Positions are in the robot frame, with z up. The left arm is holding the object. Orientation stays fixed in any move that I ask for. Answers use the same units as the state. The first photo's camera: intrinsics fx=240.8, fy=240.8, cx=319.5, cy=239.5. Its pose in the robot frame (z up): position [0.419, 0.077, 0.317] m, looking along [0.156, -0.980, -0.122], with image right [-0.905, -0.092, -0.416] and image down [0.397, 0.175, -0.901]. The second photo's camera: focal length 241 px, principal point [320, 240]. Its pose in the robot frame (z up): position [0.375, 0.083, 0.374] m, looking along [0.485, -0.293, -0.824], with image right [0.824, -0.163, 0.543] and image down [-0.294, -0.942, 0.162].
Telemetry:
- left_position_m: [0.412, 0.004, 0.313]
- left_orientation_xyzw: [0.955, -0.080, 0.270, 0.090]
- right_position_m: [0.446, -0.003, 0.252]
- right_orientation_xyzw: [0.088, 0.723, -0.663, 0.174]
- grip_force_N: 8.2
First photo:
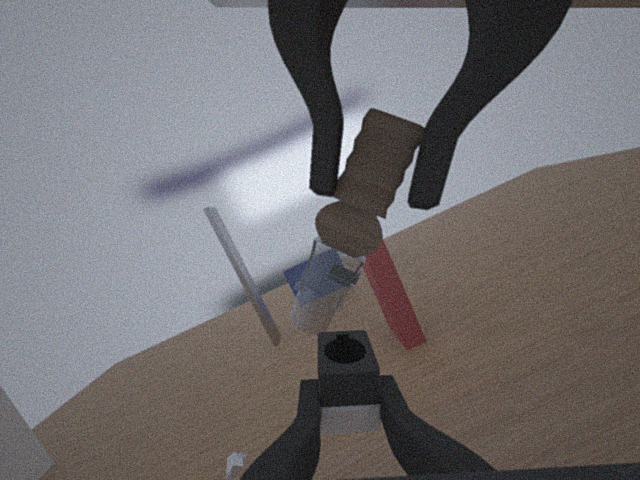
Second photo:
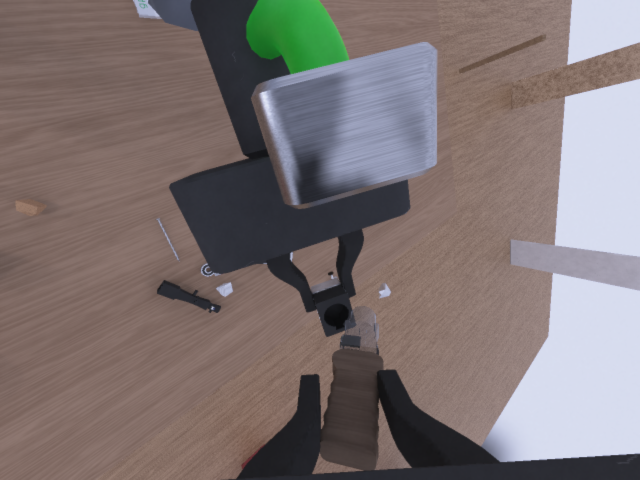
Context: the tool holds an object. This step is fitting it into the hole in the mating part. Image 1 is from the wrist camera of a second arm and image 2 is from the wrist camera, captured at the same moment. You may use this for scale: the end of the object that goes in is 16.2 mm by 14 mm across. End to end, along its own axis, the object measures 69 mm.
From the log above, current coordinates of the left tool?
[0.412, 0.004, 0.313]
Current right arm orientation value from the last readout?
[0.088, 0.723, -0.663, 0.174]
